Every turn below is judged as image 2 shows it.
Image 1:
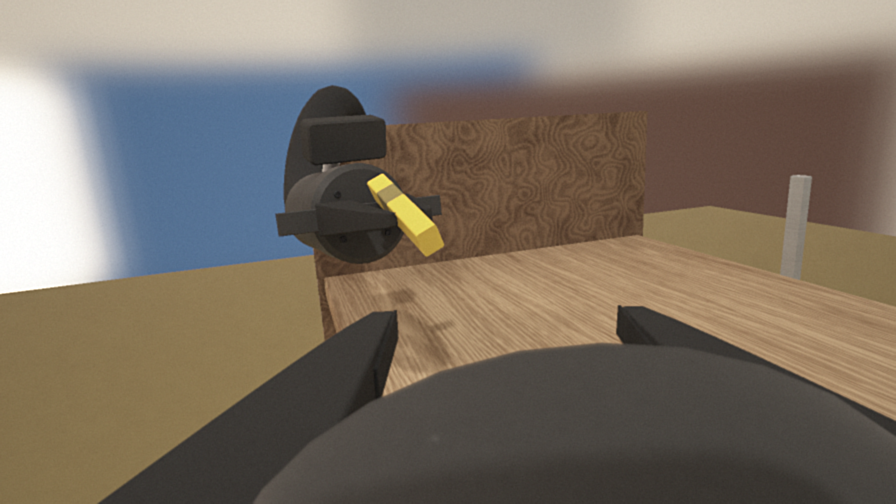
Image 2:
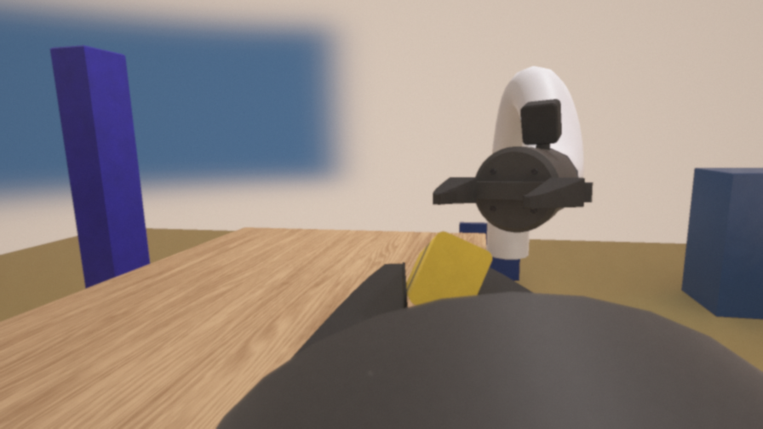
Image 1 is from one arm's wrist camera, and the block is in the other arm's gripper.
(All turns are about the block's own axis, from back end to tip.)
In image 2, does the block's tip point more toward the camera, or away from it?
Away
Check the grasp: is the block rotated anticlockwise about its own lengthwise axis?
No
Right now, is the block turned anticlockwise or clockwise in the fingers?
Clockwise
